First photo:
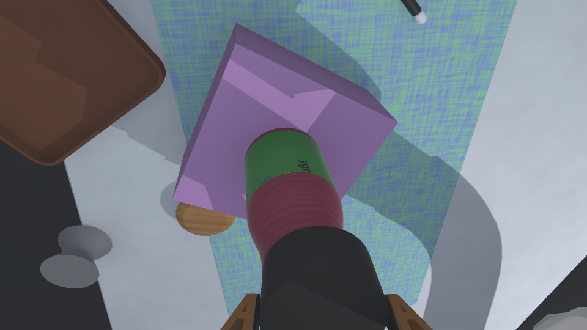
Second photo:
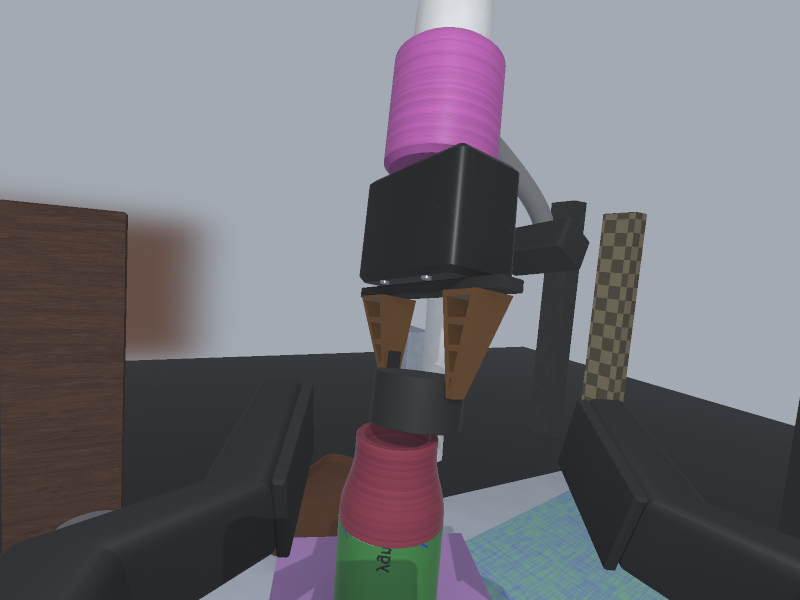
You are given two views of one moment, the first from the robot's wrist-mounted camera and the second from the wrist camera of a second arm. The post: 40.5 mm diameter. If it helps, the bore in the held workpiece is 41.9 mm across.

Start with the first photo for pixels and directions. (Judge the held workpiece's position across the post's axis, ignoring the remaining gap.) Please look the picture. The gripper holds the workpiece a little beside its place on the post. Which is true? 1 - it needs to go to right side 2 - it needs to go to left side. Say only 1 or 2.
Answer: 2

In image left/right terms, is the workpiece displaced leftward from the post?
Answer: No

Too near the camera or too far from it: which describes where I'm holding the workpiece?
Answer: Too near the camera.

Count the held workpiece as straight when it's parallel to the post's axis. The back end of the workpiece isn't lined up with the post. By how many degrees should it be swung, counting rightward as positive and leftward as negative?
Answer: +5°

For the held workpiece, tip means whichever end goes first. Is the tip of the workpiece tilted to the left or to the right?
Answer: The tip is tilted to the right.

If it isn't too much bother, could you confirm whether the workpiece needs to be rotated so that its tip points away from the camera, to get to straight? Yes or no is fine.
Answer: No

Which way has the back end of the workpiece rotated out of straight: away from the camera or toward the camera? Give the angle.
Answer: Toward the camera, 9°

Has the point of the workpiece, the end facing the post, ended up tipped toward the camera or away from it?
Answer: Away from it
